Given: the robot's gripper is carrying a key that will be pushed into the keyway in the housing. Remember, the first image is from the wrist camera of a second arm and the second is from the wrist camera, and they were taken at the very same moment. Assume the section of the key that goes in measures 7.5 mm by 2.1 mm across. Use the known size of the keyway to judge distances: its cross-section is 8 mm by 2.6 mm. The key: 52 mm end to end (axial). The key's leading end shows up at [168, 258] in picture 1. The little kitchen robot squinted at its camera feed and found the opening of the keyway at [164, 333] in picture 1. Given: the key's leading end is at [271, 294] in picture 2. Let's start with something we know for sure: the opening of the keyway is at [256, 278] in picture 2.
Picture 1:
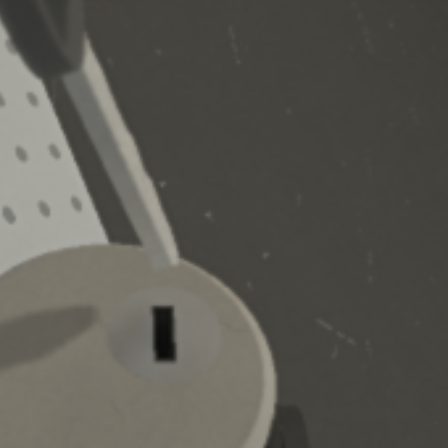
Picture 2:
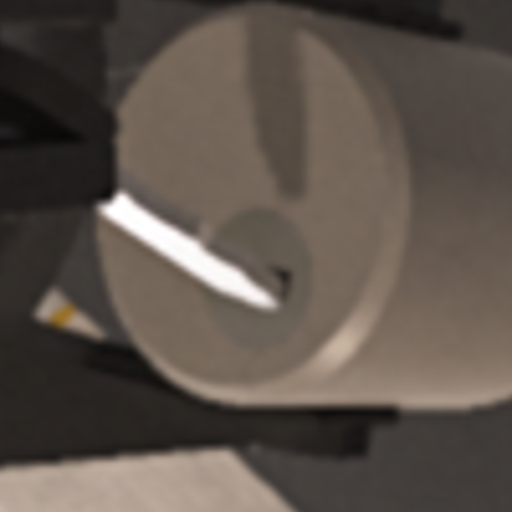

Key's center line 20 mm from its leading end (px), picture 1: [112, 135]
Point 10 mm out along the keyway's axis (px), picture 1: [169, 280]
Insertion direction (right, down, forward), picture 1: [0.00, 0.56, 0.83]
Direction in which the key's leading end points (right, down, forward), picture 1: [0.33, 0.54, 0.78]
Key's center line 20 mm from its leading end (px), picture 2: [144, 207]
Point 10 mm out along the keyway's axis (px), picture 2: [187, 273]
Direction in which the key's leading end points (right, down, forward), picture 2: [0.64, 0.44, 0.63]
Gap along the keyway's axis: 5.7 mm
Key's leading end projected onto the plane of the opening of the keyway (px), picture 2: [310, 297]
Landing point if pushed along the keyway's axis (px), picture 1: [166, 288]

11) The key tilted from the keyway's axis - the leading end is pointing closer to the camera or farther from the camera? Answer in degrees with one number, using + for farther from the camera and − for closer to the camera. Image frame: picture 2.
4

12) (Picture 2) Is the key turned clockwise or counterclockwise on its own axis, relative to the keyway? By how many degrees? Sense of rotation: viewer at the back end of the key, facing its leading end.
2° counterclockwise

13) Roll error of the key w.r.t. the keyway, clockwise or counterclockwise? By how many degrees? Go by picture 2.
2° counterclockwise

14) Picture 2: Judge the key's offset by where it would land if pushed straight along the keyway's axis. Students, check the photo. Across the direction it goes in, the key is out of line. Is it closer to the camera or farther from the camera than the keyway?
Closer

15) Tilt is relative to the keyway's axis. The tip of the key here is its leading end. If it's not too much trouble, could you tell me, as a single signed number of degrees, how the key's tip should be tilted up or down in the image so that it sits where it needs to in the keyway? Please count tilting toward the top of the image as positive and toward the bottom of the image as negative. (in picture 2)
+19°

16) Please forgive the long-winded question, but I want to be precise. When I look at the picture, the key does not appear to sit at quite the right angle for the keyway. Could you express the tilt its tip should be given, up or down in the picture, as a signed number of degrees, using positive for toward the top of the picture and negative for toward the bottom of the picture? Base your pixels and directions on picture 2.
+19°
